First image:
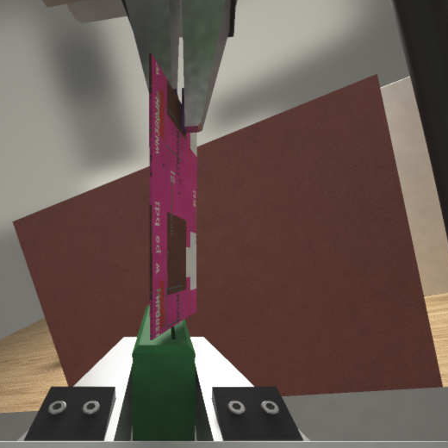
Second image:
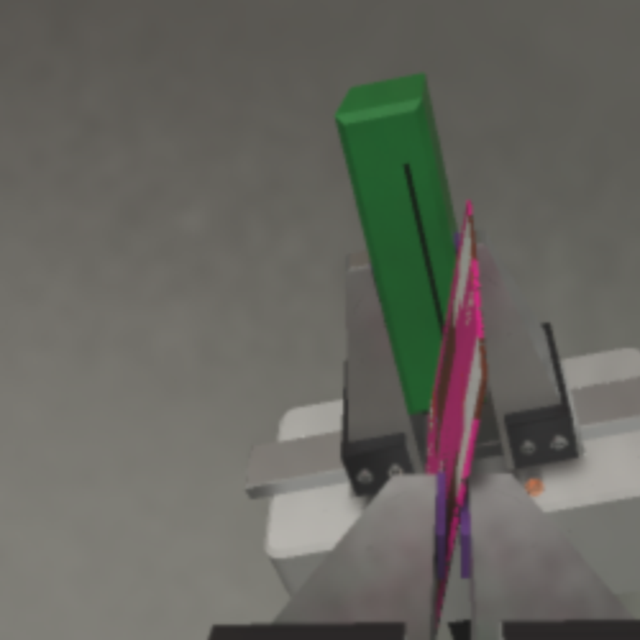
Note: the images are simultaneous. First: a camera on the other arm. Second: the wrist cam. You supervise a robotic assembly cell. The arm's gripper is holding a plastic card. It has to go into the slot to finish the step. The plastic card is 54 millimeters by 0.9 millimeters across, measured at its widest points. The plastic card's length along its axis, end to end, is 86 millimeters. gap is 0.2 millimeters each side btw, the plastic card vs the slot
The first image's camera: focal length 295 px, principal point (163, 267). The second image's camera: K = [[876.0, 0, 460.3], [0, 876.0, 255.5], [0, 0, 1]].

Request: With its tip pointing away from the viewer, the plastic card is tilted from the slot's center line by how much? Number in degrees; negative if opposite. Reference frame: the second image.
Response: 2
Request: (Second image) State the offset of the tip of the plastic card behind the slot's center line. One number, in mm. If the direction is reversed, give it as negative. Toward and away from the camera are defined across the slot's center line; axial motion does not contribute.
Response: 7.9
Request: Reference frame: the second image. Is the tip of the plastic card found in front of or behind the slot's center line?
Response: behind
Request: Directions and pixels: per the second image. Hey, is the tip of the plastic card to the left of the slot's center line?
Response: no
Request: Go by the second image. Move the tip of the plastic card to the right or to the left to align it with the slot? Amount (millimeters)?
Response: left, 4.0 mm
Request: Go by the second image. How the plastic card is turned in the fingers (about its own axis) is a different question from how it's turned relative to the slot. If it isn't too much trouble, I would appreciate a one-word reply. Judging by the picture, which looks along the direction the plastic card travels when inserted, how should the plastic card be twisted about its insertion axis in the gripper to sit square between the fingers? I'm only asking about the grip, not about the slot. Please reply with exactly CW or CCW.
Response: CCW
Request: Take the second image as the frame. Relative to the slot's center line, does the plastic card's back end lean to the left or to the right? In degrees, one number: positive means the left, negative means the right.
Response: 0
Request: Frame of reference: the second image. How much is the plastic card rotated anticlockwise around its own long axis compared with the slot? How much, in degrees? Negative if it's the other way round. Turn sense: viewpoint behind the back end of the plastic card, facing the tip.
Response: -21
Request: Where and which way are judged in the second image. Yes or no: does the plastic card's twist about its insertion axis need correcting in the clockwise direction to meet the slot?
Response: No
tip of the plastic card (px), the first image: (178, 322)
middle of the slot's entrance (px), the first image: (171, 320)
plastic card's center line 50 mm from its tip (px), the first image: (178, 193)
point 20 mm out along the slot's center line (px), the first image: (171, 272)
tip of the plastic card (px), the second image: (449, 312)
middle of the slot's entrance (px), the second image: (431, 278)
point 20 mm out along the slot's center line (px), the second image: (430, 315)
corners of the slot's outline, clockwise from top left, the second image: (403, 168), (409, 167), (456, 379), (451, 380)
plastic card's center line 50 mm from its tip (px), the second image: (449, 422)
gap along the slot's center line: 1.0 mm
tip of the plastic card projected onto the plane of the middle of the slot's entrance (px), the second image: (449, 311)
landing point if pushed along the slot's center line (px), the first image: (178, 325)
